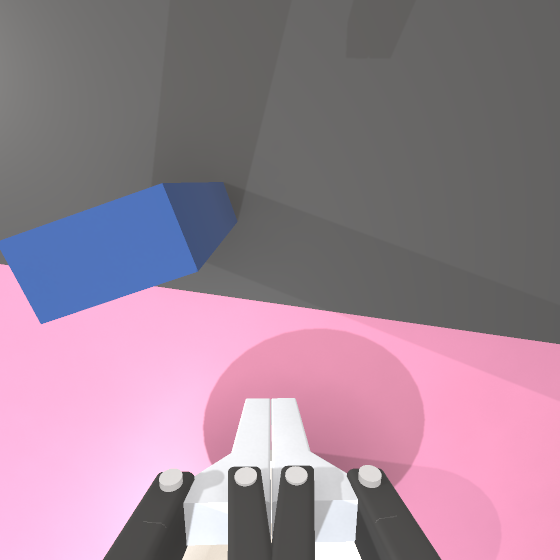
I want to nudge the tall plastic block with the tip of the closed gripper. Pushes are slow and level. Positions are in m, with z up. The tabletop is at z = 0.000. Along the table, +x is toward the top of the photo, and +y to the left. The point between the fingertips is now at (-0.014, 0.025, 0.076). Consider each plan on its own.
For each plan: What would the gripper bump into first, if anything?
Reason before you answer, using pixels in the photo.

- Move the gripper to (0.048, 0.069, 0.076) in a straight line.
Path of the gripper's tip: (270, 414) to (90, 198)
Height above the table: 0.076 m to 0.076 m
After 0.043 m, a finger hits the tall plastic block at (88, 308).
Answer: The tall plastic block

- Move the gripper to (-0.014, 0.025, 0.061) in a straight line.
Path of the gripper's tip: (270, 414) to (270, 386)
Height above the table: 0.076 m to 0.061 m
Nothing is in the way.
Answer: Nothing

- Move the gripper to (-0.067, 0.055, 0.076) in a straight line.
Path of the gripper's tip: (270, 414) to (178, 556)
Height above the table: 0.076 m to 0.076 m
Nothing is in the way.
Answer: Nothing
